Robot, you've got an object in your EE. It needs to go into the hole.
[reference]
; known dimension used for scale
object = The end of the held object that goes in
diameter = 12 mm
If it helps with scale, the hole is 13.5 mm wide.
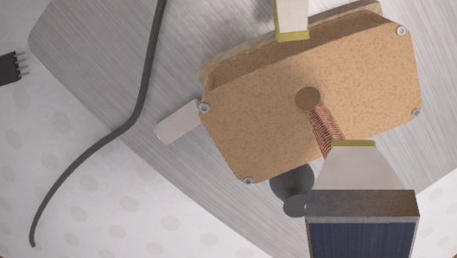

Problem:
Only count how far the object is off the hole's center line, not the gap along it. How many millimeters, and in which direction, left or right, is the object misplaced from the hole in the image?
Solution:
2 mm, right

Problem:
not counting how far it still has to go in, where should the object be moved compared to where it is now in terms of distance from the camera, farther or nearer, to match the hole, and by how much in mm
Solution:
nearer, 6 mm
